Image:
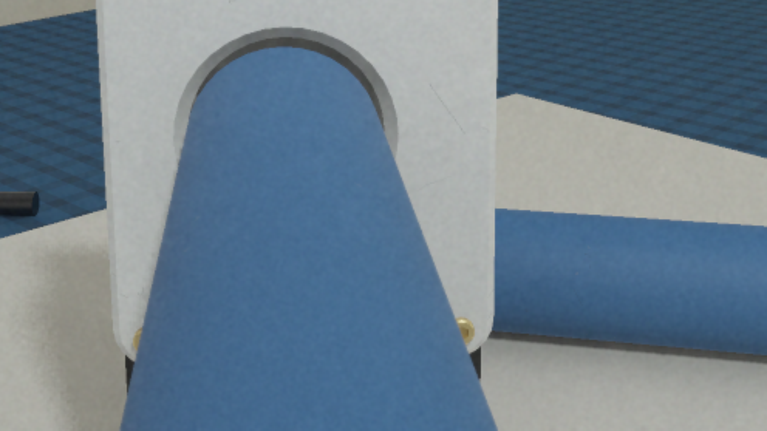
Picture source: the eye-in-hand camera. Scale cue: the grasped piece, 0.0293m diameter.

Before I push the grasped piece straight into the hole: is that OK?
Yes. It's lined up and straight, so guide it straight in.
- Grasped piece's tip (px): (283, 142)
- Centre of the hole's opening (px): (286, 136)
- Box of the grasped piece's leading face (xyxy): [186, 47, 379, 234]
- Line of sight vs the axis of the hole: 18 degrees
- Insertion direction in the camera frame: [-0.03, -0.18, 0.98]
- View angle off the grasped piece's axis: 17 degrees
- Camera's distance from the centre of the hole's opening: 17.2 cm
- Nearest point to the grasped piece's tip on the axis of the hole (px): (286, 142)
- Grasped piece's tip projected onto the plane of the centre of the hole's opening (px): (283, 136)
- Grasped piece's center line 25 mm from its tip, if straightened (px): (283, 203)
